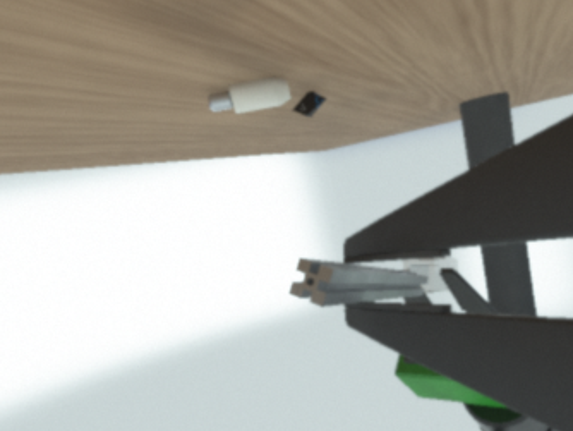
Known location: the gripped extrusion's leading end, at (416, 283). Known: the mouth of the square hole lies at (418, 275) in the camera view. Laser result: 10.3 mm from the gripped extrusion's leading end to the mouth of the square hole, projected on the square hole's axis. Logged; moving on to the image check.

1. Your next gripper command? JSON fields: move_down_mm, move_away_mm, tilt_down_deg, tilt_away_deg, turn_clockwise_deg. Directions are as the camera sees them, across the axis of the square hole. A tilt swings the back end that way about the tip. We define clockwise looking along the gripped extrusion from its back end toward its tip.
{"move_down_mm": -4.4, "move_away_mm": 3.4, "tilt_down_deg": 1, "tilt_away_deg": 13, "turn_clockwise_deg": -20}

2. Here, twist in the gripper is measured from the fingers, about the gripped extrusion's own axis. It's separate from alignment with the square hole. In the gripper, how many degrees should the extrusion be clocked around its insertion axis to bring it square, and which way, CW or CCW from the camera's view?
20° CCW
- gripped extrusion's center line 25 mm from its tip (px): (405, 283)
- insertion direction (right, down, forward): [0.50, -0.02, 0.87]
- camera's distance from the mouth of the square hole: 25.6 cm
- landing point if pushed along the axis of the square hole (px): (424, 283)
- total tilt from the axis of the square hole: 13°
